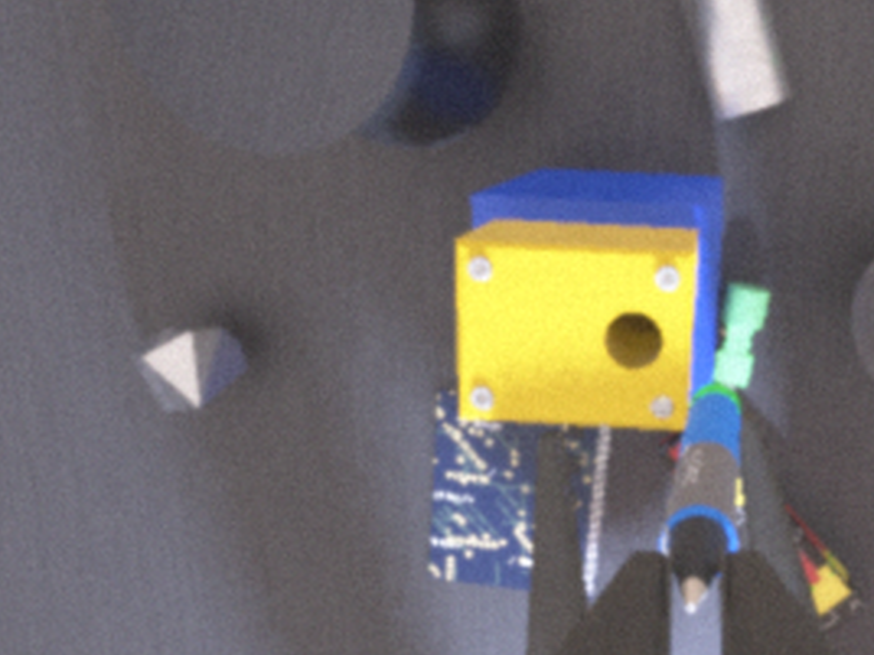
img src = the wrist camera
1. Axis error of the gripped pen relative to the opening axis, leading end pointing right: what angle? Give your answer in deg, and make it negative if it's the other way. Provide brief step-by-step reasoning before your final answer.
Leading end at (715, 405)
50 mm back along its center line: (706, 481)
If it were straight, that would be at (714, 493)
The difference has a component of 8.3 px left
At about 6.77 px/mm, that's 8.3 / 6.77 = 1.2 mm
Its tail end leans asin(1.2 / 50) = 1° that way, so its leading end points right
So: +1
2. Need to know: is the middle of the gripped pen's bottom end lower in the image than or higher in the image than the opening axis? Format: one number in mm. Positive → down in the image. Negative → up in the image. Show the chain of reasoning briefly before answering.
Leading end at (715, 405), opening at (633, 340)
Gap along the axis ≈ 30.0 mm
Pushed straight in, it lands at (715, 369)
Its miss has a component of 28.9 px down in the image
Scale that way ≈ 4.56 px/mm
Offset = 28.9 / 4.56 = 6.3 mm
So: +6.3
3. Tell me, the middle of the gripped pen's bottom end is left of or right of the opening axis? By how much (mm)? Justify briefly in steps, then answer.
Leading end at (715, 405), opening at (633, 340)
Gap along the axis ≈ 30.0 mm
Pushed straight in, it lands at (715, 369)
Its miss has a component of 82.1 px right
Scale that way ≈ 4.63 px/mm
Offset = 82.1 / 4.63 = 17.7 mm
So: right, 17.7 mm
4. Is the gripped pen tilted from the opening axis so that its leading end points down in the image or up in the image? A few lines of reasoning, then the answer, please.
Leading end at (715, 405)
50 mm back along its center line: (706, 481)
If it were straight, that would be at (714, 493)
The difference has a component of 11.5 px up in the image
At about 6.39 px/mm, that's 11.5 / 6.39 = 1.8 mm
Its tail end leans asin(1.8 / 50) = 2° that way, so its leading end points down in the image
So: down
